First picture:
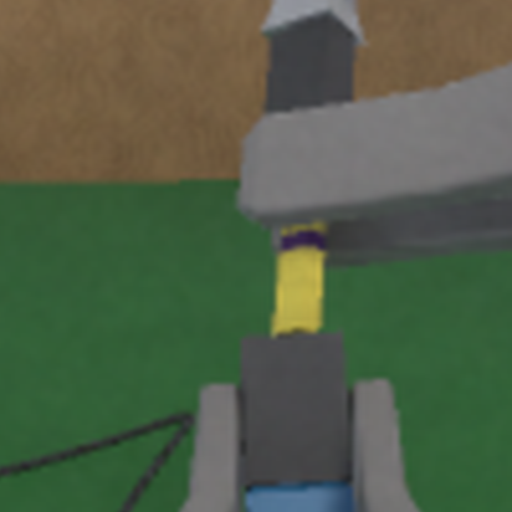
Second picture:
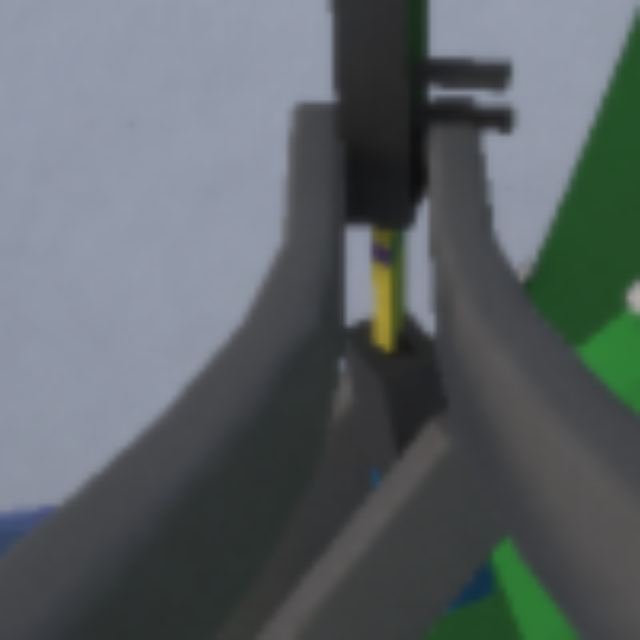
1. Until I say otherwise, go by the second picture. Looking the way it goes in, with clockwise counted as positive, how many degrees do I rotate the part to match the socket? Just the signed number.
-35
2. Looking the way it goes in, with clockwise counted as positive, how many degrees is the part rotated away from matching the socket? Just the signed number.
+35
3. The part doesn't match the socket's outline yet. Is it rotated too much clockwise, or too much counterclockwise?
It's rotated too much clockwise.
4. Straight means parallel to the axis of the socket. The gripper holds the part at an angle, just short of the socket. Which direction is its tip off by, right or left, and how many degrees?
Left, 8 degrees
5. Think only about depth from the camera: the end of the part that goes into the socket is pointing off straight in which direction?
Away from the camera
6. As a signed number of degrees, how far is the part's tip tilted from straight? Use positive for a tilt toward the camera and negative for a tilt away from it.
-6°
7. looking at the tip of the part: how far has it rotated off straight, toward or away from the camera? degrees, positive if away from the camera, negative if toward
+6°
